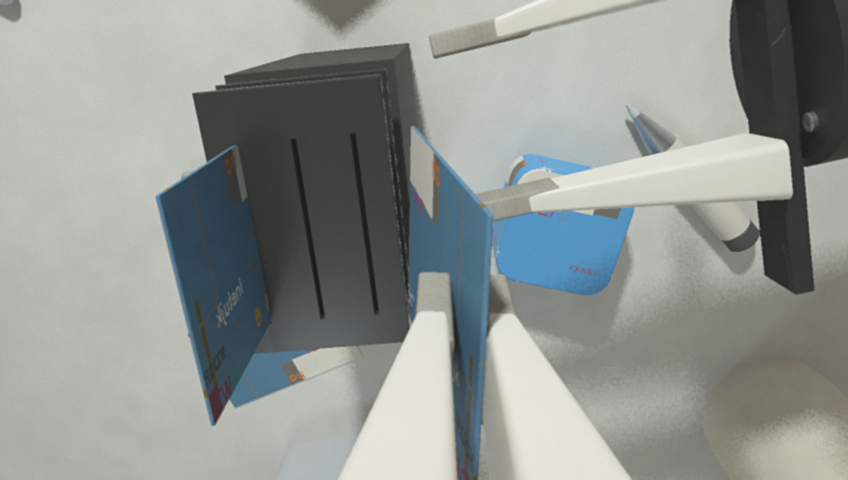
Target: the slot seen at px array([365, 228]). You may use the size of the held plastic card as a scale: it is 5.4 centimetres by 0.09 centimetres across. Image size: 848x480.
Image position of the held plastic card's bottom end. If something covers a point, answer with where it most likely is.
[411, 222]
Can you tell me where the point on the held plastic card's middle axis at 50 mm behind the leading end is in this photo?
[441, 291]
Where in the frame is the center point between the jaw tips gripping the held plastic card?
[460, 310]
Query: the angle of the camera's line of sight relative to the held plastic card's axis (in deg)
18.4 degrees
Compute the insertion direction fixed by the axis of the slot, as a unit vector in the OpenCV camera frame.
[0.02, -0.33, 0.94]
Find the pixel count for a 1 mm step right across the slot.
3.5
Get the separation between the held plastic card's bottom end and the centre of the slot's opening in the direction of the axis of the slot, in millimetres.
1.6 mm
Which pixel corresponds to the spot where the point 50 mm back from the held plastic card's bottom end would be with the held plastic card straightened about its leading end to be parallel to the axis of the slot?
[402, 296]
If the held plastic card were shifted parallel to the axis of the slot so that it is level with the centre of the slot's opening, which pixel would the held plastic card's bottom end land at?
[411, 220]
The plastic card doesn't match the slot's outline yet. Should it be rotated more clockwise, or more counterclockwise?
It should be rotated more counterclockwise.
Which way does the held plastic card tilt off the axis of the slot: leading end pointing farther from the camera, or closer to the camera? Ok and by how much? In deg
farther, 3.0 degrees
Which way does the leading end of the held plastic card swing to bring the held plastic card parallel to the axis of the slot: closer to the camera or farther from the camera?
closer
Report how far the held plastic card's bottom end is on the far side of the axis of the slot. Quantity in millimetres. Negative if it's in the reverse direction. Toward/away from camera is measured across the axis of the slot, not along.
-5.3
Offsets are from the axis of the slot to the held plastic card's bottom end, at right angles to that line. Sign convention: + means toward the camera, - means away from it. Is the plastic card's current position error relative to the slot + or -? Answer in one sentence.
The error is +.
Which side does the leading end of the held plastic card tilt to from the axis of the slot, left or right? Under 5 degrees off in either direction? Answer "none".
left
